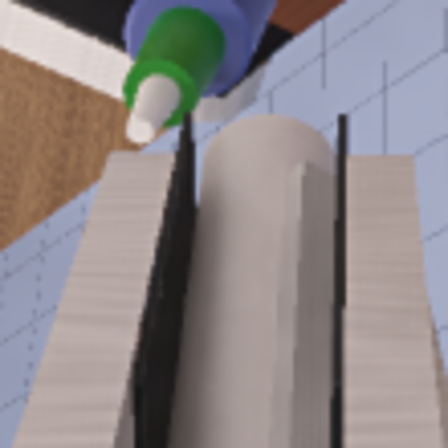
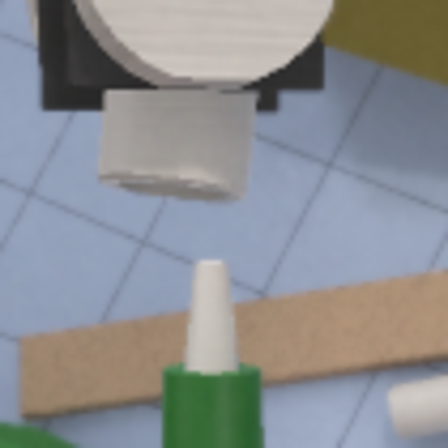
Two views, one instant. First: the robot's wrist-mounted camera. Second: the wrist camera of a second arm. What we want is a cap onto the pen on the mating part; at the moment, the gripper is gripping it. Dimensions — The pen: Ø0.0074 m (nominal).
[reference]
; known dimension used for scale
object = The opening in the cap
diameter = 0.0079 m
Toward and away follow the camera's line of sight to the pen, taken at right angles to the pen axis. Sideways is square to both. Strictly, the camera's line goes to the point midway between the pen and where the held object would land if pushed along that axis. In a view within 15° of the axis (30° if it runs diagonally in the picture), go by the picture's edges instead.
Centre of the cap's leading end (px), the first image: (270, 166)
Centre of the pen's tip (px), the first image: (139, 131)
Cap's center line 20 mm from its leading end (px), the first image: (258, 337)
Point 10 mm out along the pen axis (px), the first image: (108, 190)
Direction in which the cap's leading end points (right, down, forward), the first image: [0.00, -0.55, 0.84]
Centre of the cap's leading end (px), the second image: (171, 190)
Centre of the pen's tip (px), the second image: (211, 262)
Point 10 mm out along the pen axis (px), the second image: (209, 109)
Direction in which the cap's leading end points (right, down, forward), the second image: [-0.11, 0.99, 0.05]
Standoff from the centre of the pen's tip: 4.2 mm
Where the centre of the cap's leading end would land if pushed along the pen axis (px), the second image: (172, 249)
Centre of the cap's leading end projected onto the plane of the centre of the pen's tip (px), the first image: (279, 142)
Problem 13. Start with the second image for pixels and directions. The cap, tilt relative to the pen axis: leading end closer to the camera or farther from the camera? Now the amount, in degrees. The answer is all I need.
9° closer
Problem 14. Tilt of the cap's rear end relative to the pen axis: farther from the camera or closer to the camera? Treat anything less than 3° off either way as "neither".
Farther
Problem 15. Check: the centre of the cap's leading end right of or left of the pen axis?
Left
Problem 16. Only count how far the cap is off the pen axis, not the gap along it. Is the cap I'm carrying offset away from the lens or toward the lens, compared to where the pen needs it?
It's offset away from the lens.
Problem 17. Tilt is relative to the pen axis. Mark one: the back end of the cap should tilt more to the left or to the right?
left
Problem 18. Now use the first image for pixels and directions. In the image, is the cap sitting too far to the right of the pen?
Yes
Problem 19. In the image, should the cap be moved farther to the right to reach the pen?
No
